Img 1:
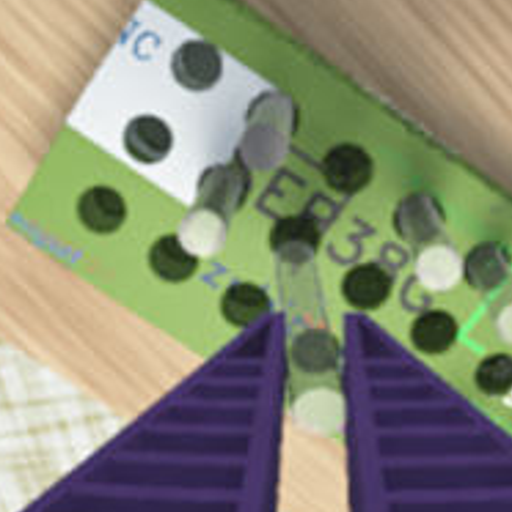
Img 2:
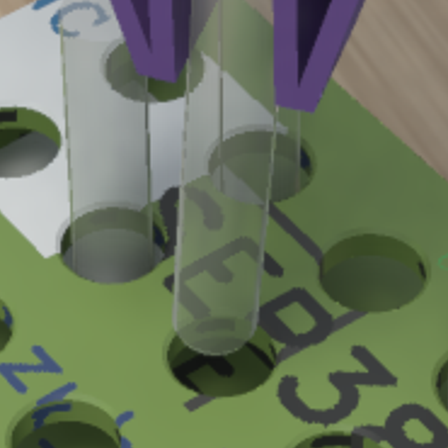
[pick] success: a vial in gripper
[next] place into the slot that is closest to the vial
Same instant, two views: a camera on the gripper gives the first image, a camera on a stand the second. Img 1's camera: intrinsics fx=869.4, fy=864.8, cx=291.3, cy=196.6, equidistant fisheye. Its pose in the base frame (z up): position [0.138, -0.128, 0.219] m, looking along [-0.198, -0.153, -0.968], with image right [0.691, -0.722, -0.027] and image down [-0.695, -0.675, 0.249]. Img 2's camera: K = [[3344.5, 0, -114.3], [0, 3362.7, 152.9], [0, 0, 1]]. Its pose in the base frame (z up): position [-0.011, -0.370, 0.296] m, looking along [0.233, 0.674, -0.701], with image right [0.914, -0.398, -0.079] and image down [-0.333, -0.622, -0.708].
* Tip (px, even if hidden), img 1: [294, 257]
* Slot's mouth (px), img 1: [295, 239]
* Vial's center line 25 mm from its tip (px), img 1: [302, 309]
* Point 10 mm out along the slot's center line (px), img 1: [293, 253]
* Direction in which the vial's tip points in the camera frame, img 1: [-0.06, -0.33, 0.94]
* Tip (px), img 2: [214, 323]
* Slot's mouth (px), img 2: [221, 352]
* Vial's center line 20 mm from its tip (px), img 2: [223, 201]
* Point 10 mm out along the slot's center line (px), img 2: [220, 286]
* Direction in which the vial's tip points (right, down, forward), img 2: [0.03, 0.63, 0.78]
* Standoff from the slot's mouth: 6.5 mm
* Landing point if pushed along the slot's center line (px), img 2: [214, 366]
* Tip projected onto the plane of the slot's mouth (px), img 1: [294, 248]

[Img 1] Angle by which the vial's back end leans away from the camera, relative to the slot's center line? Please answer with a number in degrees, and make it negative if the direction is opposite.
5

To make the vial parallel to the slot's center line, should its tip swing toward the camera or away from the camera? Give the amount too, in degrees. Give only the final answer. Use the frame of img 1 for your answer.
5° away

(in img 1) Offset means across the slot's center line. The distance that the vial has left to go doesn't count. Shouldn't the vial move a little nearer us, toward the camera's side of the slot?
Yes

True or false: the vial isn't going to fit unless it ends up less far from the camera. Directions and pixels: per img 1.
True

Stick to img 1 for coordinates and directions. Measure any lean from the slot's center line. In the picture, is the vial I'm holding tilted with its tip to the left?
Yes

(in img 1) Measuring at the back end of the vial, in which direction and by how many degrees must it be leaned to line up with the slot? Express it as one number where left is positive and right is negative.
+5°

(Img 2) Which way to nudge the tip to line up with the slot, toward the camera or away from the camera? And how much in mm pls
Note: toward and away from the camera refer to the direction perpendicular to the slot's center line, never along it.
1.9 mm away

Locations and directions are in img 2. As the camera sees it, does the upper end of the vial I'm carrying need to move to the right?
No

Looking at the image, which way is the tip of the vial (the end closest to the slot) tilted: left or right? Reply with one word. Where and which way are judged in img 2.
left

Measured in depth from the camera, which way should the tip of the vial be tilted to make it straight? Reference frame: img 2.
Toward the camera
